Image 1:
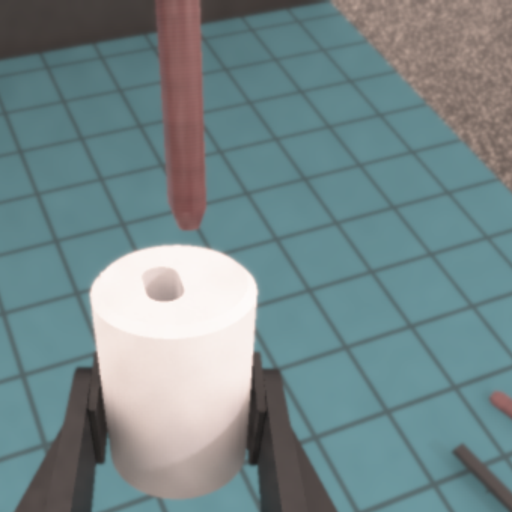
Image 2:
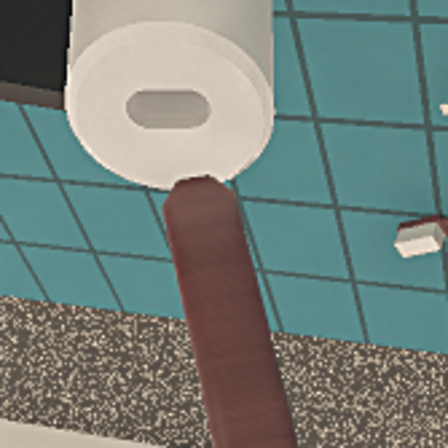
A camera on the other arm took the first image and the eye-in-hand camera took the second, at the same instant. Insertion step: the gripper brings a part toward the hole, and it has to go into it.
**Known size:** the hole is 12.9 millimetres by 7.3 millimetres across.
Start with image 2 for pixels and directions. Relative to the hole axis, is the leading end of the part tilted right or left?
Left
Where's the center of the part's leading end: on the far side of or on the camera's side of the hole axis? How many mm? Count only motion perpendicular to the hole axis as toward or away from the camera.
Far side, 5.3 mm
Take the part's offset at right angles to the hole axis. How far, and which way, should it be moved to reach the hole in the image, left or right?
4.4 mm left
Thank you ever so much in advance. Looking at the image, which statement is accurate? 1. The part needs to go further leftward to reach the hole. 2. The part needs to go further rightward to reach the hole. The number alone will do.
1
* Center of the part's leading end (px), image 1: (187, 225)
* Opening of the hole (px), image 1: (162, 283)
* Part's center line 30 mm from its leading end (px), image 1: (179, 47)
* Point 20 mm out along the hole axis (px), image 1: (158, 183)
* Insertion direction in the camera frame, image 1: [0.03, 0.78, 0.62]
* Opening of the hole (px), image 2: (168, 109)
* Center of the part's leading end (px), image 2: (195, 185)
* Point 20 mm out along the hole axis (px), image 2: (165, 210)
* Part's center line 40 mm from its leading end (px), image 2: (245, 398)
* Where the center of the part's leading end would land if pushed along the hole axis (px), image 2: (196, 138)
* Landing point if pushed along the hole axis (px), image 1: (188, 270)
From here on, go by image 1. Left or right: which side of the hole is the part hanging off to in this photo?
right
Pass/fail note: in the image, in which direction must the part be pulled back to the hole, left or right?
Left
